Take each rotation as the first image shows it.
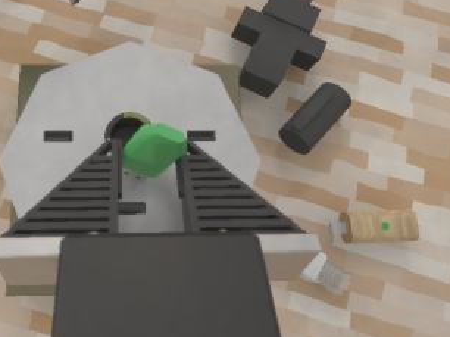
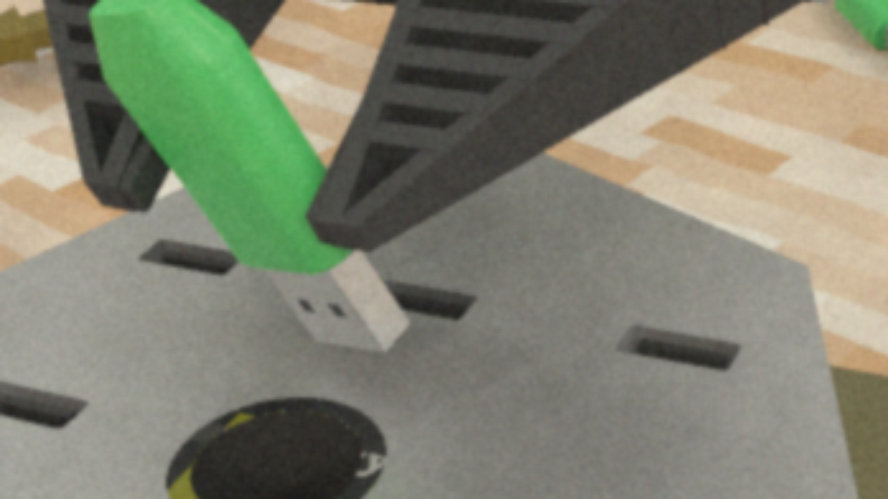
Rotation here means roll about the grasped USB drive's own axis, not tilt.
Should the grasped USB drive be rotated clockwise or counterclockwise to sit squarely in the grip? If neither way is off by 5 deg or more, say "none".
counterclockwise
